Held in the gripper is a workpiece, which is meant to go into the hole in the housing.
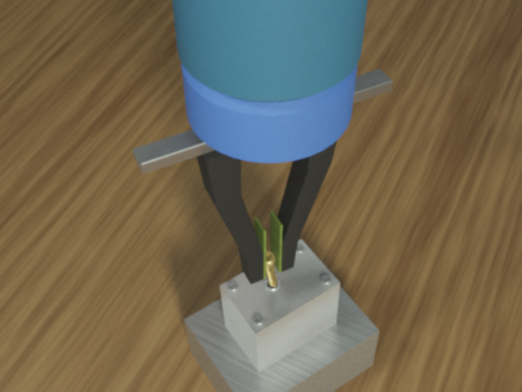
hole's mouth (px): [272, 283]
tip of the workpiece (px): [273, 282]
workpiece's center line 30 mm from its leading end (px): [268, 260]
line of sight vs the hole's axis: 33 degrees
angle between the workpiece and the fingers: 15 degrees
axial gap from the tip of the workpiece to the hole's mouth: 1.8 mm
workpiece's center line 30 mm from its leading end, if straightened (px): [272, 251]
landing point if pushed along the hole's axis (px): [273, 284]
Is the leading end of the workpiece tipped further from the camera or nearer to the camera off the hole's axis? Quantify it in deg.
further, 11 degrees
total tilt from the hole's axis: 12 degrees
